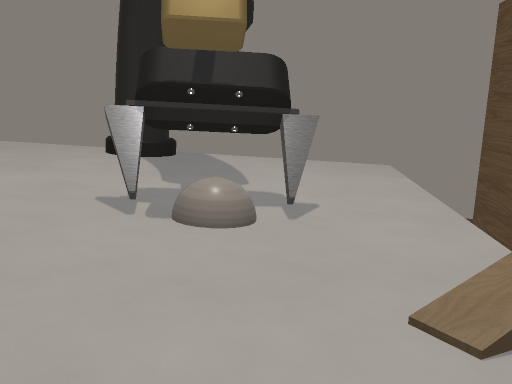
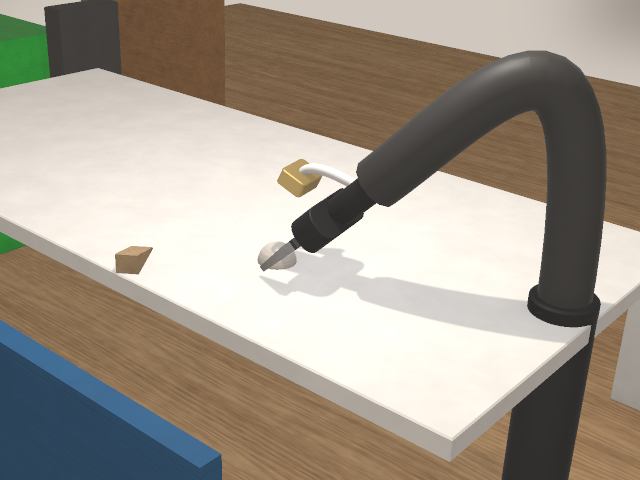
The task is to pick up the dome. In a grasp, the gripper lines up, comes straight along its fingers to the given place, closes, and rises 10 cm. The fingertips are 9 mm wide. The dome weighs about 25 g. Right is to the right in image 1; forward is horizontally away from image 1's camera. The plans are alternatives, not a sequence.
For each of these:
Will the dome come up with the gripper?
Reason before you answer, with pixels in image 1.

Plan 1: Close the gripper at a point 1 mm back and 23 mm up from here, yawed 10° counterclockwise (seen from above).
Open fingertips: [136, 163] and [288, 166]
Their height above the table: 34 mm
Way in: clear.
Between the pads: nothing. They close 6 mm short of it.
Answer: No

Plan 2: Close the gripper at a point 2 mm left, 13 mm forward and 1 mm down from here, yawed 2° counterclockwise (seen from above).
Open fingertips: [136, 194] and [284, 198]
Their height above the table: 11 mm
Way in: clear.
The fingers overlap it by 5 mm from their tips.
They meet a corner or a slope.
That's too steep for friction to hold.
Answer: No
